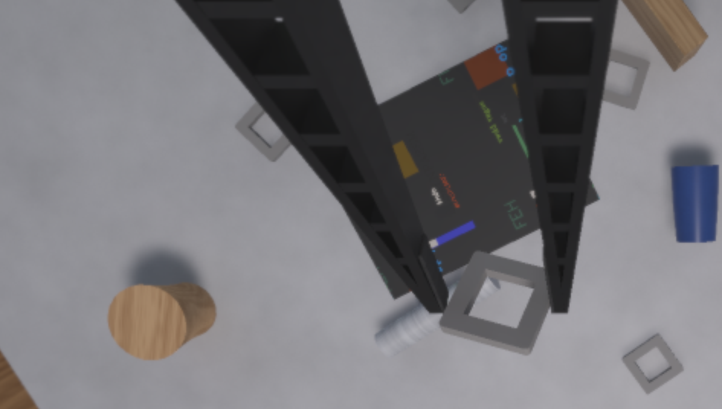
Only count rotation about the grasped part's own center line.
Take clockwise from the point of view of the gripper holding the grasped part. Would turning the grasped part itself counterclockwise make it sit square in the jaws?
yes
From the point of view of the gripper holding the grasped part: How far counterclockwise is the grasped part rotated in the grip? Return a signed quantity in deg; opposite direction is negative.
-17
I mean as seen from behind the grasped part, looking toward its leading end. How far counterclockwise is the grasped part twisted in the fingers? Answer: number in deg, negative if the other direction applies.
-17
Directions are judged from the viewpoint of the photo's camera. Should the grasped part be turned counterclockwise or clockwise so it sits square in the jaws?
counterclockwise
